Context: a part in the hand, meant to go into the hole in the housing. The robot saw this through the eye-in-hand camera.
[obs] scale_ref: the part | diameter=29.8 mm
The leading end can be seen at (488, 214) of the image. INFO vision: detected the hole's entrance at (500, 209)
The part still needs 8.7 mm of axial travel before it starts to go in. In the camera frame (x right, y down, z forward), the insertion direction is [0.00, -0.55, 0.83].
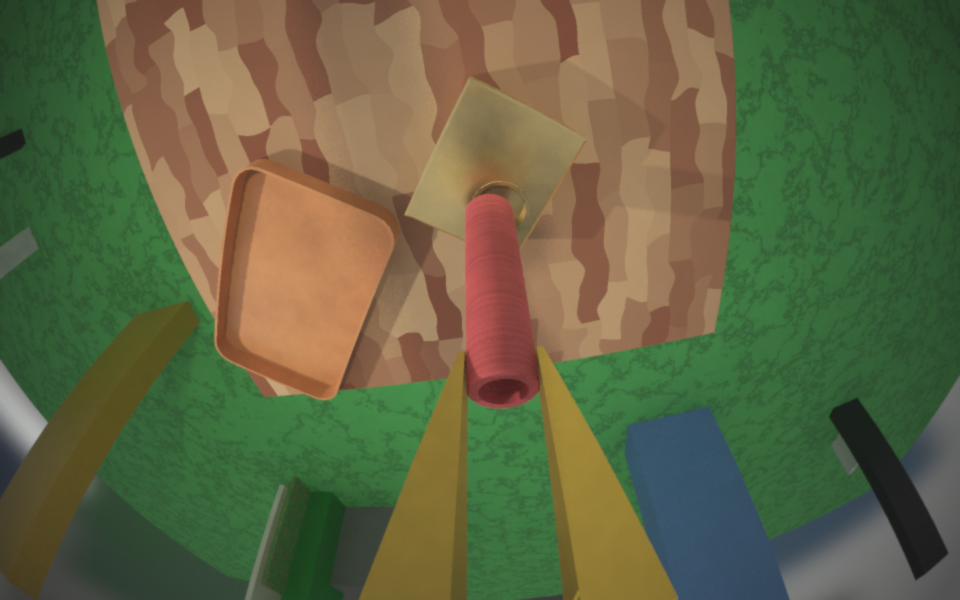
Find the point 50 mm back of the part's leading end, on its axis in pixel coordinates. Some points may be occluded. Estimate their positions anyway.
(493, 268)
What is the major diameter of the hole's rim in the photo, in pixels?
52 px
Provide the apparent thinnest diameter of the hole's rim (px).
48 px
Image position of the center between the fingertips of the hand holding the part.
(501, 359)
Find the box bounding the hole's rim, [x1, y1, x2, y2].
[474, 185, 525, 233]
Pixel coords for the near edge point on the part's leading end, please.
(486, 193)
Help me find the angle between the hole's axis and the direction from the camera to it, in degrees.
20.9°
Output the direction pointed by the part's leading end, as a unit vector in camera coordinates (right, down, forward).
[-0.03, -0.73, 0.69]
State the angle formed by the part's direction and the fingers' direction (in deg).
13.1°
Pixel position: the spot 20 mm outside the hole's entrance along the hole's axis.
(501, 221)
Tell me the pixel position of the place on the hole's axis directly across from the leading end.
(500, 214)
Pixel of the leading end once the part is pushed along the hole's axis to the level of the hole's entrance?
(488, 209)
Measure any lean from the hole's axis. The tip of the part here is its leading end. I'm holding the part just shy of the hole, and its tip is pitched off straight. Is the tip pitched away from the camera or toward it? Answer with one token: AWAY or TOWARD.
TOWARD
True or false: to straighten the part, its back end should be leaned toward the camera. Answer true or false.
true
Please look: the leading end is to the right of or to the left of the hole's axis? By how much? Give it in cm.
Left, 0.7 cm
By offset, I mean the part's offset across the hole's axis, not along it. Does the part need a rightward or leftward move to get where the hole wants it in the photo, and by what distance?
Rightward, 7 mm
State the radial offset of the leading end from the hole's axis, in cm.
0.7 cm
